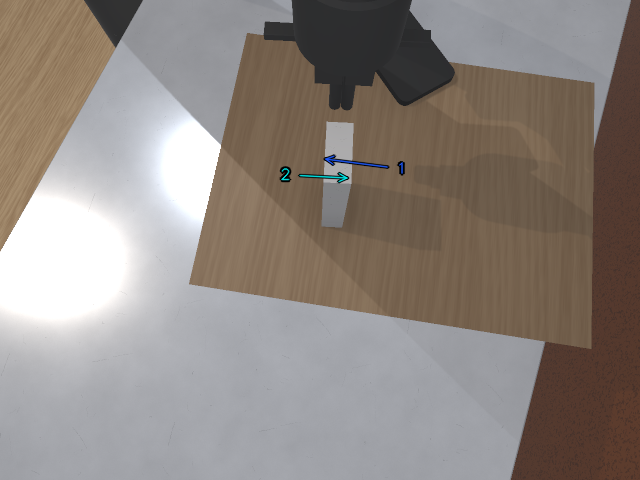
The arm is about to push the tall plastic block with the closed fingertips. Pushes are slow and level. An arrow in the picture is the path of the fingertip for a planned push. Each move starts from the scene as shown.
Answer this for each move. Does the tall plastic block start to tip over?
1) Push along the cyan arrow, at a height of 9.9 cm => Yes
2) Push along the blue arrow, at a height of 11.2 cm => Yes
